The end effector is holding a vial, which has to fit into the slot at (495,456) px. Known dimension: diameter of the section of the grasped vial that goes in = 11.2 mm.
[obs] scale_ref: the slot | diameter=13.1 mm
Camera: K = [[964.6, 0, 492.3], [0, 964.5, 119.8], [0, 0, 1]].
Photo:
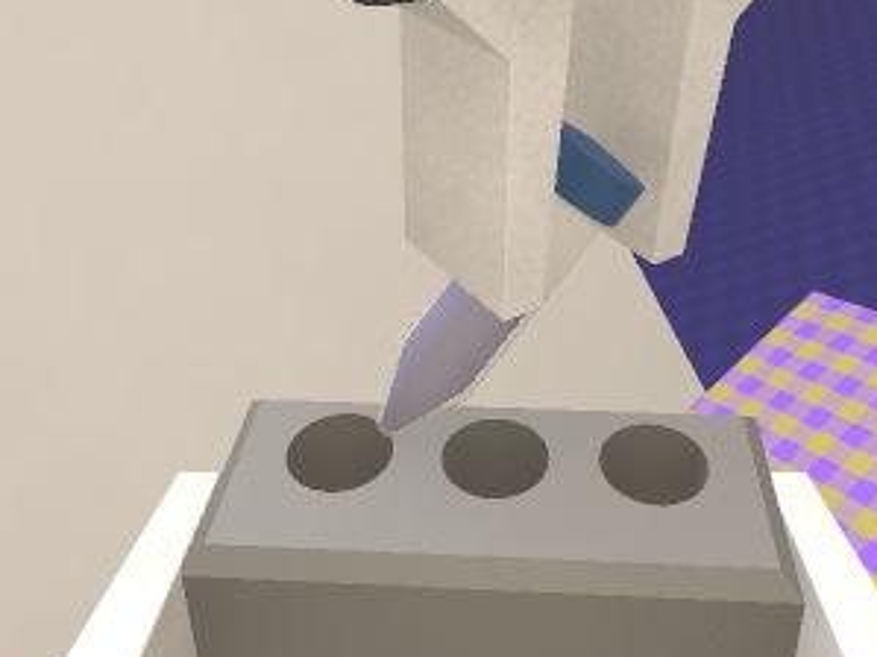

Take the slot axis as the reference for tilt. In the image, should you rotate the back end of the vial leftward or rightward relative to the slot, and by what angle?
Leftward, 37°

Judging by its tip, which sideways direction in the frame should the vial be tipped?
Right

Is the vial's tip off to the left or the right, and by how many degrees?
The left, 37°

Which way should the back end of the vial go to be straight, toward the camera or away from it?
Toward the camera, by 9°.

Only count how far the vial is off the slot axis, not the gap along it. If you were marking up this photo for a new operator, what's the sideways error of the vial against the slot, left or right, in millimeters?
Left, 13.2 mm

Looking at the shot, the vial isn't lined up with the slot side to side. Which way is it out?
Left

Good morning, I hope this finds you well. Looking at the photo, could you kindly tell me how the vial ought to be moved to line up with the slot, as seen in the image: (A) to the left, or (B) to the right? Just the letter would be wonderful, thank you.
B

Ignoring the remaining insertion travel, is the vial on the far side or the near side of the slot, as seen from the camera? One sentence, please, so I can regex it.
It is on the far side.

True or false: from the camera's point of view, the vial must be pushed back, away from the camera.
False

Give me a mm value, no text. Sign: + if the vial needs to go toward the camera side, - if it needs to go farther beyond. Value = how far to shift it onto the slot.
4.8
